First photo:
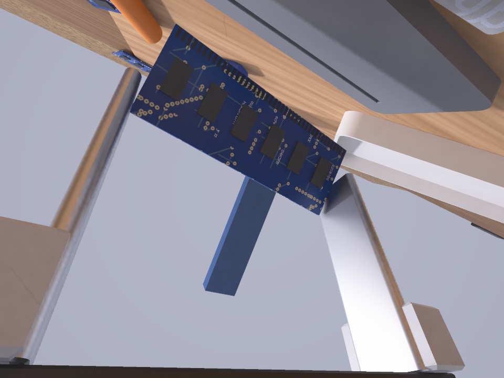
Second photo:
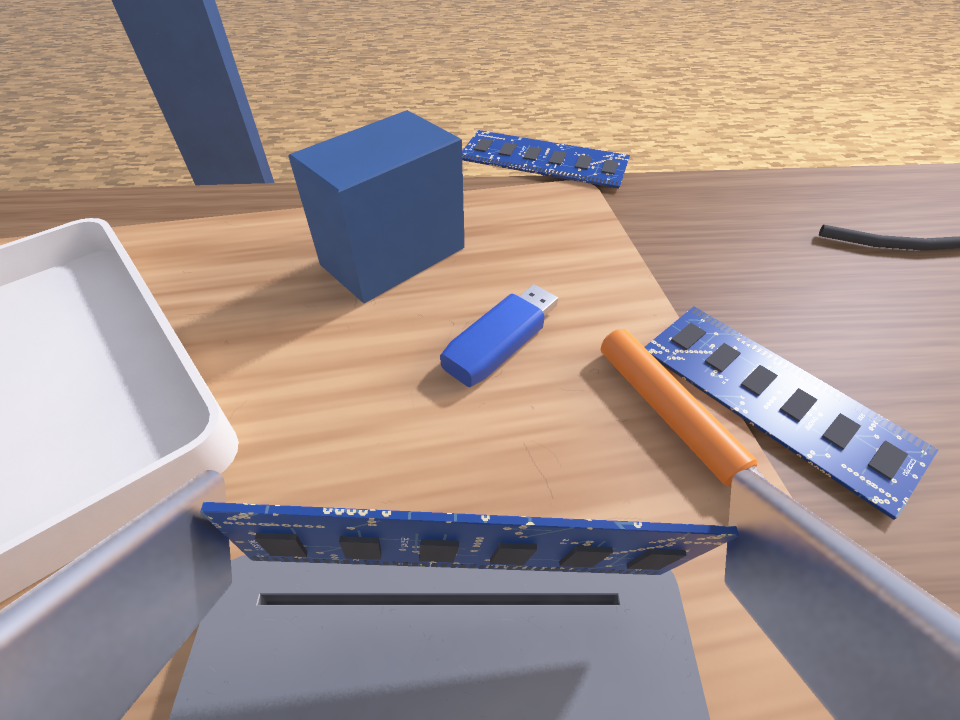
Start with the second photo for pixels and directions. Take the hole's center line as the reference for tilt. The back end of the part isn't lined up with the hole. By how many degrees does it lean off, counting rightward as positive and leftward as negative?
+6°
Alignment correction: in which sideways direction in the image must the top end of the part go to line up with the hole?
Left
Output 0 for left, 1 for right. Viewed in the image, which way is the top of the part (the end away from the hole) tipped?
1
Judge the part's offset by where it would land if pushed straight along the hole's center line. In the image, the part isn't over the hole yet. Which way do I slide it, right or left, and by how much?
Left, 6.7 mm
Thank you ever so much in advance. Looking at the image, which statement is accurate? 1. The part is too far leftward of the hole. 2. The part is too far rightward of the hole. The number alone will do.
2
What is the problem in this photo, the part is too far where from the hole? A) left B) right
B
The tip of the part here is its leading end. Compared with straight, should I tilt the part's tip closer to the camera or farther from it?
Closer to the camera.
